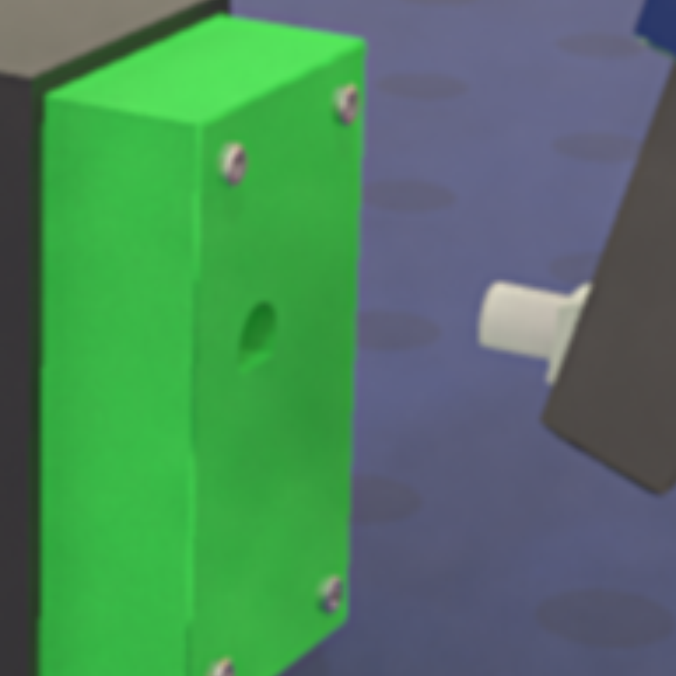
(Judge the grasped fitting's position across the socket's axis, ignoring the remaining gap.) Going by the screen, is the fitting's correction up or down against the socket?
The correction is down on the screen.
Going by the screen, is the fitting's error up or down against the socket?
The error is up on the screen.
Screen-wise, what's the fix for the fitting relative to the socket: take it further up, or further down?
Take it further down on the screen.
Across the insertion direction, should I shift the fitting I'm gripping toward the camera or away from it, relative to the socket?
I should shift it toward the camera.
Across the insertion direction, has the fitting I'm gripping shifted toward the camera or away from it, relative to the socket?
It has shifted away from the camera.
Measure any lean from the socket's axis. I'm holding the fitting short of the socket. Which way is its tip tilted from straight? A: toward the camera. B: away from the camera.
A
